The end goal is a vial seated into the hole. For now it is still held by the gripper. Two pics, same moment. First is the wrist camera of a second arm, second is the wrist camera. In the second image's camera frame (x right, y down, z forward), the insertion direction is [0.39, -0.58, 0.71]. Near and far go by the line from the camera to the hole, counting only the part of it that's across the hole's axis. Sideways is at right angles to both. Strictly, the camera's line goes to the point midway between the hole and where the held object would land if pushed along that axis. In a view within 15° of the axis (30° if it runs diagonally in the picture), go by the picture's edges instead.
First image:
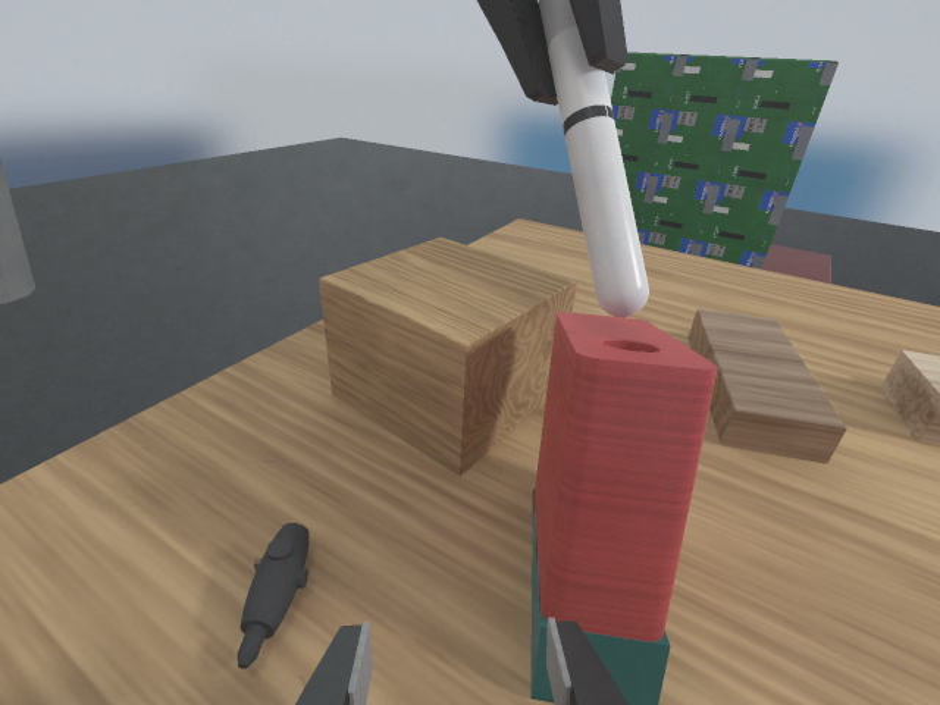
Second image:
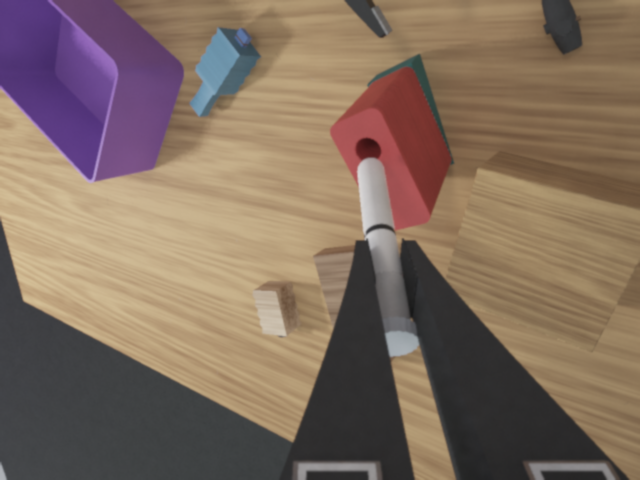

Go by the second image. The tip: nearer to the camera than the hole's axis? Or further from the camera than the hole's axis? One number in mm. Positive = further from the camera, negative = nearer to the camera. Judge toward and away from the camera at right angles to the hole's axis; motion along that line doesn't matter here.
1.6
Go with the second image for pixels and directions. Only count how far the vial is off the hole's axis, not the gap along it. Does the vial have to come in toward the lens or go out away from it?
in
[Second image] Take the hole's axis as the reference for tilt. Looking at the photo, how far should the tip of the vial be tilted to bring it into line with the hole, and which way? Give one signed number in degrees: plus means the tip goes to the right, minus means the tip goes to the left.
23°
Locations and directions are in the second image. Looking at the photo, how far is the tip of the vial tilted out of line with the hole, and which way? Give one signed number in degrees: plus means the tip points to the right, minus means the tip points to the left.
-23°
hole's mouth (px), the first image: (630, 345)
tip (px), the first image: (626, 316)
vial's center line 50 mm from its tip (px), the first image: (591, 138)
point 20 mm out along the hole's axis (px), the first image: (643, 266)
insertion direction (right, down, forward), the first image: [-0.08, 0.97, 0.23]
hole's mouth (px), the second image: (368, 150)
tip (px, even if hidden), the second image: (369, 163)
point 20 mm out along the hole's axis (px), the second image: (355, 168)
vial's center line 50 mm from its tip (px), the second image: (379, 231)
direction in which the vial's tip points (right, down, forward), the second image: [0.00, -0.72, 0.70]
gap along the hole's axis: 6.7 mm
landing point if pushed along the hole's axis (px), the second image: (373, 157)
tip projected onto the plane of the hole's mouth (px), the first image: (623, 340)
